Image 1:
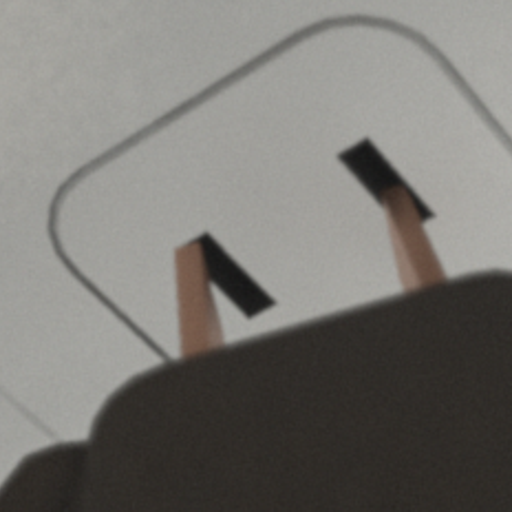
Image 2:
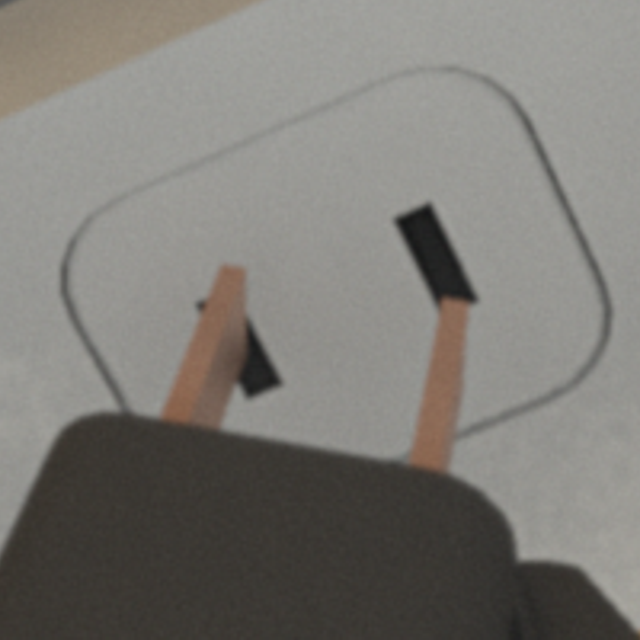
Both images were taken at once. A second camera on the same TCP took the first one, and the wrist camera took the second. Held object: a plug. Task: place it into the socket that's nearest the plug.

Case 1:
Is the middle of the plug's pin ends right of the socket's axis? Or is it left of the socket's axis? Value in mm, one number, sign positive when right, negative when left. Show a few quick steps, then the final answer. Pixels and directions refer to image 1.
Leading end at (300, 257), socket at (305, 232)
Gap along the axis ≈ 2.4 mm
Pushed straight in, it lands at (305, 232)
Its miss has a component of 0.5 px left
Scale that way ≈ 15.83 px/mm
Offset = 0.5 / 15.83 = 0.0 mm
So: 0.0
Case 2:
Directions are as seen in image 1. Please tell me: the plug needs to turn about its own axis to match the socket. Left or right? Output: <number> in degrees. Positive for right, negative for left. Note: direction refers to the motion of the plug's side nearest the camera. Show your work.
Across its leading end, its midline runs from (186, 290) to (411, 225)
Matched to the socket, that would run from (210, 329) to (391, 185)
So it's rolled about 26° right
So: -26
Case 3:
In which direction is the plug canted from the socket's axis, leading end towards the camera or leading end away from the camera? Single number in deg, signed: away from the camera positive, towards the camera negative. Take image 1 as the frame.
13
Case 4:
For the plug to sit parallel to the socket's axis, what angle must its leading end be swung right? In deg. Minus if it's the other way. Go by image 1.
12
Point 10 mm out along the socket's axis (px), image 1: (285, 347)
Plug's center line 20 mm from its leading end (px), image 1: (357, 473)
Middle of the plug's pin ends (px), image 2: (342, 323)
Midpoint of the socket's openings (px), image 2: (337, 302)
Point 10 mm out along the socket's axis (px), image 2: (357, 399)
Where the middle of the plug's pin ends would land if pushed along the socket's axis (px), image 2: (338, 302)
